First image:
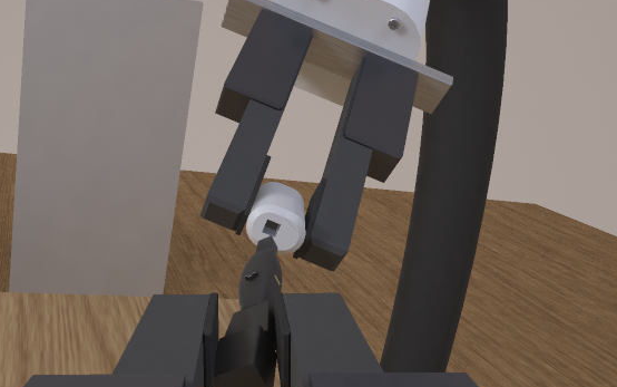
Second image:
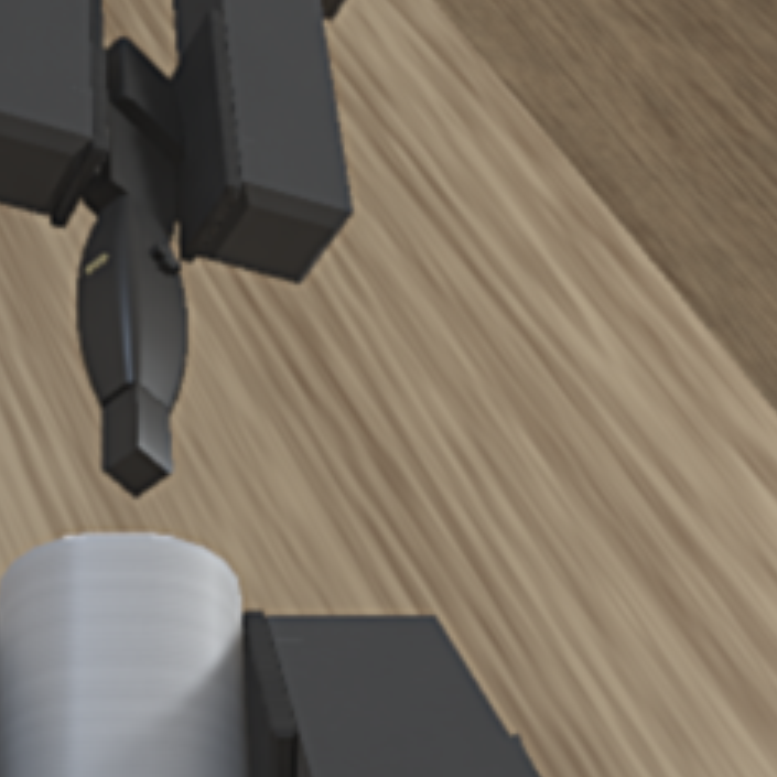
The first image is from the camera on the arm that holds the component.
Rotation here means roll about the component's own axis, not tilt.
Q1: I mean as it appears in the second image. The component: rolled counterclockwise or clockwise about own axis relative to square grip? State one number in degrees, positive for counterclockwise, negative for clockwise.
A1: -26
